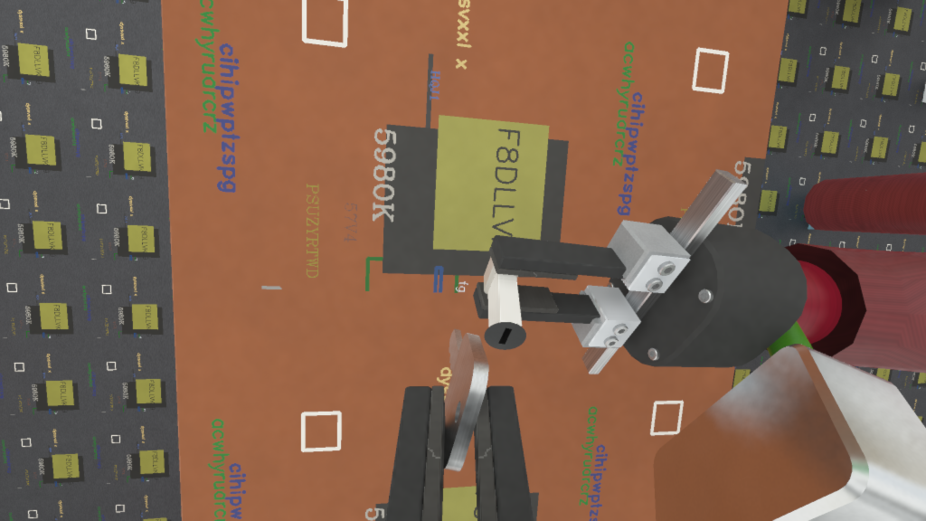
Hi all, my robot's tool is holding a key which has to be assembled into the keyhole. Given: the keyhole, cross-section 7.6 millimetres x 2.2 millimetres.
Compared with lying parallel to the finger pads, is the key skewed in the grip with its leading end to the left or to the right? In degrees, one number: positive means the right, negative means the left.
-4
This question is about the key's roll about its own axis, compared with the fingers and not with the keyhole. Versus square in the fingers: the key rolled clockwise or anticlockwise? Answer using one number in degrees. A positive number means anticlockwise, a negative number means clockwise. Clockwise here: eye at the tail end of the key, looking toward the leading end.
-16
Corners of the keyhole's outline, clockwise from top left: (505, 327), (512, 329), (504, 344), (498, 343)
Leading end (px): (453, 337)
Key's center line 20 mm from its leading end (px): (457, 364)
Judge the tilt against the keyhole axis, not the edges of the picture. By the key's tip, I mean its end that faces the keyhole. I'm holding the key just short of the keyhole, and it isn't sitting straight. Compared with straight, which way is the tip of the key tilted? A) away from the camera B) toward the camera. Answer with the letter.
A
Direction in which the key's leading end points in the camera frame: [-0.08, -0.15, 0.99]
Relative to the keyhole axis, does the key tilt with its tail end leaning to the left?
No
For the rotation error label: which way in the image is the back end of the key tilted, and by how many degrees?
Right, 7°
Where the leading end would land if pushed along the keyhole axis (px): (454, 329)
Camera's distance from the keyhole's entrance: 12.1 cm
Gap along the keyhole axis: 3.4 mm
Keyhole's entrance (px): (505, 336)
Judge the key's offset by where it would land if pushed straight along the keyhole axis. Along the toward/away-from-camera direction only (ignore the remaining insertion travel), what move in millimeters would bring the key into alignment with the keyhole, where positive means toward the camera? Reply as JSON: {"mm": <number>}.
{"mm": -3.1}
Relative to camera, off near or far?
Near
